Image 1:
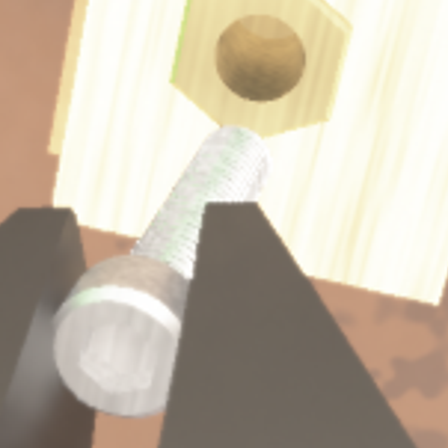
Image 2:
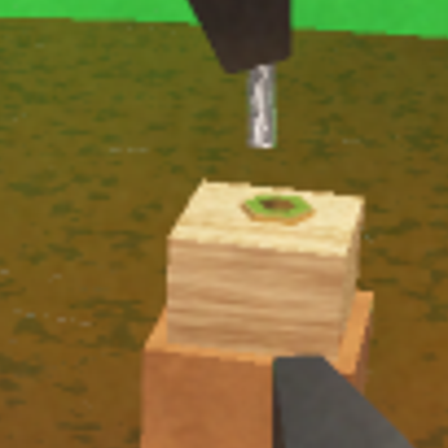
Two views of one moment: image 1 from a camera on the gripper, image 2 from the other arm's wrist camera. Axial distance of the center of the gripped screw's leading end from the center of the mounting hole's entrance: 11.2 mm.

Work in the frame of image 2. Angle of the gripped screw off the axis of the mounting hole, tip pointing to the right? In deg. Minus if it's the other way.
3
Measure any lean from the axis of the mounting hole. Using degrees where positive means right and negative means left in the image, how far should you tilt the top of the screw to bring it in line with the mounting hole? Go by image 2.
3°
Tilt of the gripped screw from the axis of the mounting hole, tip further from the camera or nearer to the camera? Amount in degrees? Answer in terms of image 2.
9° nearer
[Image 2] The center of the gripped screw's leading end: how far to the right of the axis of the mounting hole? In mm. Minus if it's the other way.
-3
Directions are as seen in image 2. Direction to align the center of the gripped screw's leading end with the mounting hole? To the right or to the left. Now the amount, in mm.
3 mm right
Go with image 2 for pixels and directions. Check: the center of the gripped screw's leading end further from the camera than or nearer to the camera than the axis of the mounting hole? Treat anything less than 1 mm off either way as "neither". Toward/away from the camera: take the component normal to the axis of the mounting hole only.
neither
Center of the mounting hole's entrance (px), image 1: (259, 58)
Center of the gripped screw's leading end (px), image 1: (236, 159)
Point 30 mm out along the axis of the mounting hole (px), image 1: (224, 224)
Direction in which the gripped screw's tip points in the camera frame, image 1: [0.15, -0.45, 0.88]
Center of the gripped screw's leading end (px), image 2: (261, 144)
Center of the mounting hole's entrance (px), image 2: (277, 204)
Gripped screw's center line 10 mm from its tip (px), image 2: (261, 89)
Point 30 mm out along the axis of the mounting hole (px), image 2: (286, 45)
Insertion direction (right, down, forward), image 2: [-0.03, 0.87, 0.49]
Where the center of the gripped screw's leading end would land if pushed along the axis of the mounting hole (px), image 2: (258, 202)
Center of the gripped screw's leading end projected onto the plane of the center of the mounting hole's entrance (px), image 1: (248, 103)
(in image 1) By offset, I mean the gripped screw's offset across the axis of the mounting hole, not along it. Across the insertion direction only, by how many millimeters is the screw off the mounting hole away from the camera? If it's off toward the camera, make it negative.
+3 mm
